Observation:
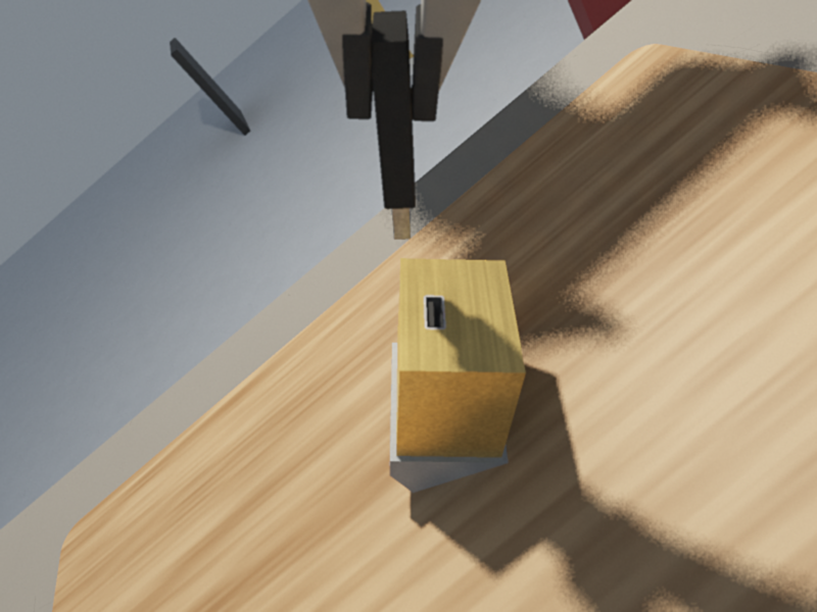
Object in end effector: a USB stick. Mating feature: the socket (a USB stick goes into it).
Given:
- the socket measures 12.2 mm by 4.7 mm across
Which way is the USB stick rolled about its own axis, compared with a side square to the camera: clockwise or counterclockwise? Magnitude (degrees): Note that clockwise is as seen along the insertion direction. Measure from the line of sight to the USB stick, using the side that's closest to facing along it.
clockwise, 2 deg

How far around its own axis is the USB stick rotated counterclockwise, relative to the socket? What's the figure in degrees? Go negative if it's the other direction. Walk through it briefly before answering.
Across its tip, its midline runs from [394, 226] to [410, 225]
Matched to the socket, that would run from [394, 226] to [410, 225]
So it's rolled about 0°
Answer: 0

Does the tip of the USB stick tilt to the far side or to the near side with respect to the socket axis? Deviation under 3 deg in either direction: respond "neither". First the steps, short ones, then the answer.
If it were straight, the USB stick would be seen about 53° from end-on
It's seen about 52° from end-on
Its tail end leans 53 - 52 = 1° to the near side, so its tip points to the far side
Answer: neither

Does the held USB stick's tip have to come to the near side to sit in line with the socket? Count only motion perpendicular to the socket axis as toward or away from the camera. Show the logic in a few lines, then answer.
Tip at [402, 226], socket at [434, 312]
Gap along the axis ≈ 19.6 mm
Pushed straight in, it lands at [400, 279]
Its miss has a component of 30.5 px to the far side
Scale that way ≈ 2.39 px/mm
Offset = 30.5 / 2.39 = 12.8 mm
Answer: yes
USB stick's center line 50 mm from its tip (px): [390, 39]
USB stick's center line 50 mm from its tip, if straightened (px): [409, 37]
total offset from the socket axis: 16.5 mm
